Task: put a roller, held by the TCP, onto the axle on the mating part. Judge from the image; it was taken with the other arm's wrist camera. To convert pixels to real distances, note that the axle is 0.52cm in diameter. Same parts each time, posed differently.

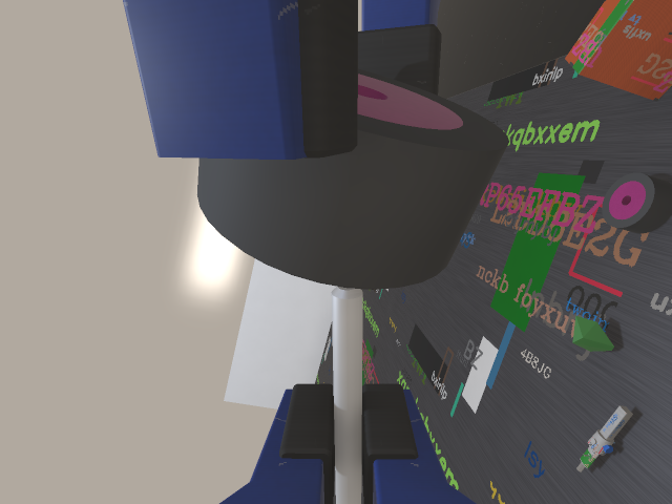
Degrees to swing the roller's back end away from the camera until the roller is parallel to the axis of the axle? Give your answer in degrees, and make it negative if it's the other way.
+14.8
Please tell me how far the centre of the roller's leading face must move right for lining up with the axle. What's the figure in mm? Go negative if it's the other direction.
+3
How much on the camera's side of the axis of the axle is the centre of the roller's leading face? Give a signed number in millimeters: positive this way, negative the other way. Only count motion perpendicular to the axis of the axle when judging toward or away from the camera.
0
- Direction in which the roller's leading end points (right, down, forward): [-0.24, 0.81, 0.53]

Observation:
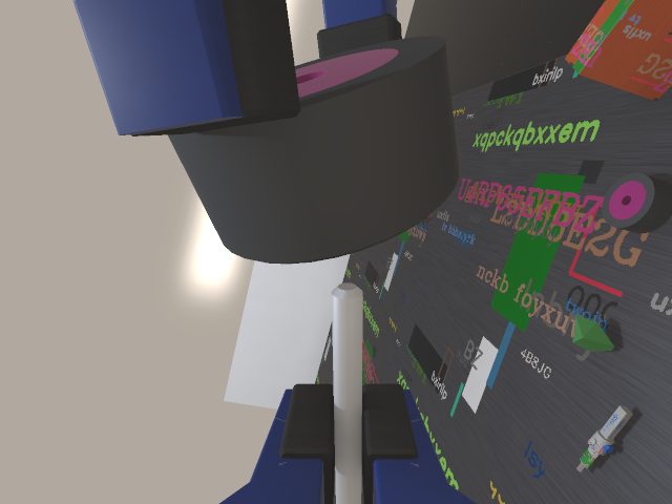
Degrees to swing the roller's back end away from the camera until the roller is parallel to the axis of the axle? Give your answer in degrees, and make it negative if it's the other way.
+14.4
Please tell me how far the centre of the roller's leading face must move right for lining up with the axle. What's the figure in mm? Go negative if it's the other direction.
+2
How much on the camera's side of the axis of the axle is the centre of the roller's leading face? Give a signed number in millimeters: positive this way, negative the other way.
-4
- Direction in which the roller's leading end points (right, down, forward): [0.26, 0.81, 0.52]
